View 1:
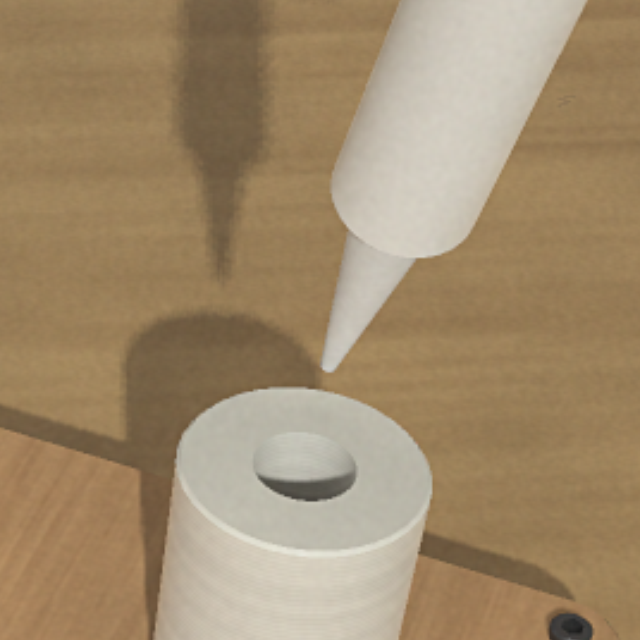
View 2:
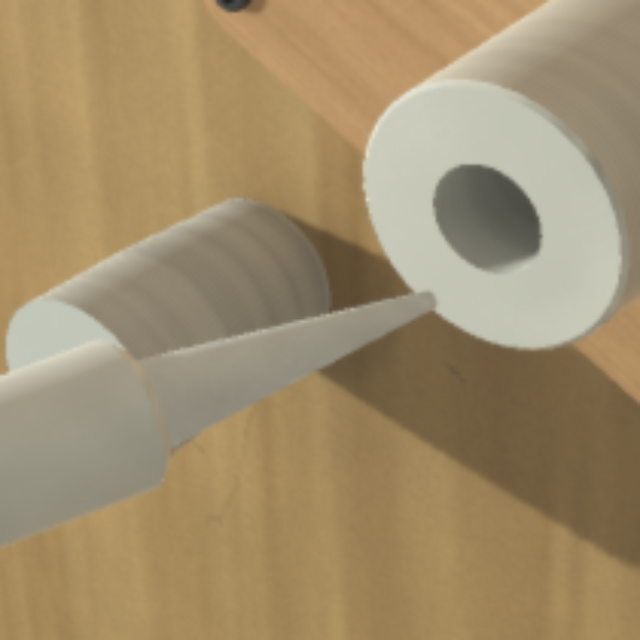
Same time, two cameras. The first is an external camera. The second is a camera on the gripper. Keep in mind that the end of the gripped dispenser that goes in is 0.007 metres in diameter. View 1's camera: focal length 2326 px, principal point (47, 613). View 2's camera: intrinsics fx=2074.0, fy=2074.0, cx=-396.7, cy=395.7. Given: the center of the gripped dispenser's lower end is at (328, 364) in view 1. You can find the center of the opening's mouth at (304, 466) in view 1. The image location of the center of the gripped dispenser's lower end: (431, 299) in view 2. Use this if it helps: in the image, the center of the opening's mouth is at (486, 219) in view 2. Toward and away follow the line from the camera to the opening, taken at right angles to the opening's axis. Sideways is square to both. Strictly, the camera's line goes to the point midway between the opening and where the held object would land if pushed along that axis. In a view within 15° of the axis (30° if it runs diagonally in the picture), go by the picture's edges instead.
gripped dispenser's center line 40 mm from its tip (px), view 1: (464, 61)
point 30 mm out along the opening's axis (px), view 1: (356, 174)
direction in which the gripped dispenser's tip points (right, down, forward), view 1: [-0.13, 0.43, 0.89]
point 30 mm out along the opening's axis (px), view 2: (213, 408)
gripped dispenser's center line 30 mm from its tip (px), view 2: (53, 441)
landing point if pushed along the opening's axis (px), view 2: (511, 242)
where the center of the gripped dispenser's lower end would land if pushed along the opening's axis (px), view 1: (313, 449)
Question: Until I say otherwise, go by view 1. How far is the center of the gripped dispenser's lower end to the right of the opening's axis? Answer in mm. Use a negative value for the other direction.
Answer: 0.5
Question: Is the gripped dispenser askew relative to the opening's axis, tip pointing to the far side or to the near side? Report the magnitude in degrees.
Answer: far side, 18°
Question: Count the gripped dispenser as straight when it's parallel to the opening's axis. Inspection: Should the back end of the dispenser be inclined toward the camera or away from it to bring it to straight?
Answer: The back end should be inclined 18° away from the camera.
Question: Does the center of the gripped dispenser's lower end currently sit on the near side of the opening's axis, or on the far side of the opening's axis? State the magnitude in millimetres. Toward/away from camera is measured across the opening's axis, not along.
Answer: far side, 2.4 mm
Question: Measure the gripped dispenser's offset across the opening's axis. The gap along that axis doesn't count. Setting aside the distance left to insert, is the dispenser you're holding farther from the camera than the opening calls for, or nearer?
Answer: Farther
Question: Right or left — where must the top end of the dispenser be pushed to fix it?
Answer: It must be pushed to the left.
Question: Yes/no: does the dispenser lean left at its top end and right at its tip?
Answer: no
